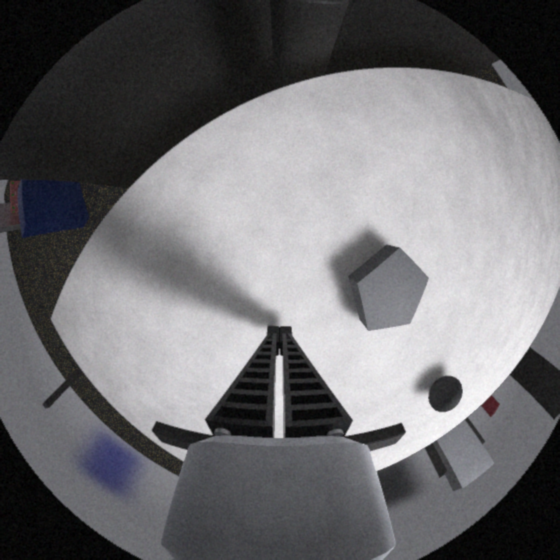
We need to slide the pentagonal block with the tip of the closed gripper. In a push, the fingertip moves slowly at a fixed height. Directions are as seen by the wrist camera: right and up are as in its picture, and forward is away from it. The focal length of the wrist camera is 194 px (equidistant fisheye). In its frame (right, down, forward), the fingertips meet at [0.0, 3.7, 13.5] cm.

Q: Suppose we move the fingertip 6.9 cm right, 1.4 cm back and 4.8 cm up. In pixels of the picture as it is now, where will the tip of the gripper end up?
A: [379, 265]

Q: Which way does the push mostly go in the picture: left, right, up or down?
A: right

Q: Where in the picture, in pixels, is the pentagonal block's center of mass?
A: [389, 290]

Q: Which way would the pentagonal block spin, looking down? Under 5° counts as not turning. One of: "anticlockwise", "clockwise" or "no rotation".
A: clockwise
